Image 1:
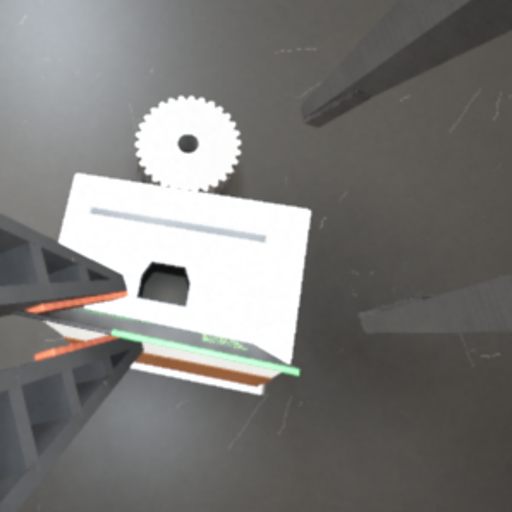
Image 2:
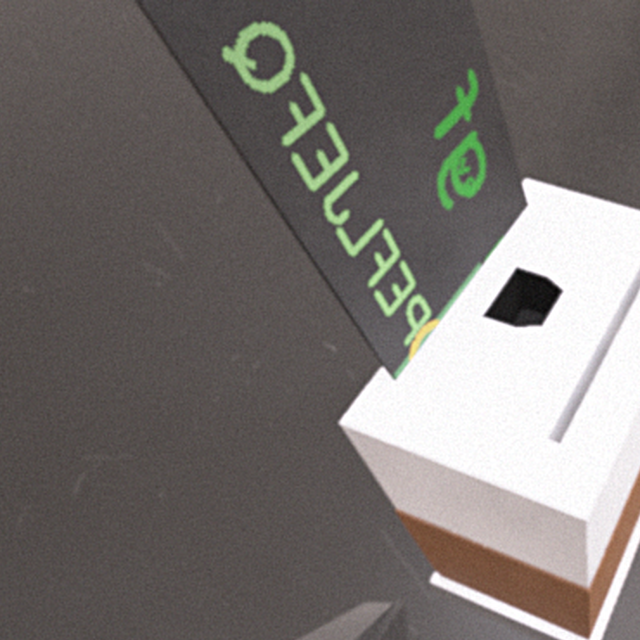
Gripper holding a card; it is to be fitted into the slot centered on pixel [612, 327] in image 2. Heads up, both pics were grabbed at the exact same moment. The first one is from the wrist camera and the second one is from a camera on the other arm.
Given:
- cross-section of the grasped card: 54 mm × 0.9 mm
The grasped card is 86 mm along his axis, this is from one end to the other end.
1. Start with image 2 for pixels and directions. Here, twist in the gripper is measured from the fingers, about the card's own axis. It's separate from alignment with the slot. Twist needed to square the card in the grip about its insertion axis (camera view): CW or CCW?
CCW
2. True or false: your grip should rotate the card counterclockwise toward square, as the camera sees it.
True
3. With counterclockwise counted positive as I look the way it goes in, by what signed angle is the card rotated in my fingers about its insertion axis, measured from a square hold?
-27°
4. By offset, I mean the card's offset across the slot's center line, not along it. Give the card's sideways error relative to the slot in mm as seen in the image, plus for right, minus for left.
-28 mm
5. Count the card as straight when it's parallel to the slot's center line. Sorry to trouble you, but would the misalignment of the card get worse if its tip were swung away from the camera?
No
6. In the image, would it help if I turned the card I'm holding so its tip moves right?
No
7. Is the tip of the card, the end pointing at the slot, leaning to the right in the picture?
Yes
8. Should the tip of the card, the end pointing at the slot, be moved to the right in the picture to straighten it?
No
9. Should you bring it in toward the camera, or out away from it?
In toward the camera
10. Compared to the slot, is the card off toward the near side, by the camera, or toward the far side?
Toward the far side, 15 mm.
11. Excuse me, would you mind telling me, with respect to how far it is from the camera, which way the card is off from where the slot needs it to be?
Too far from the camera
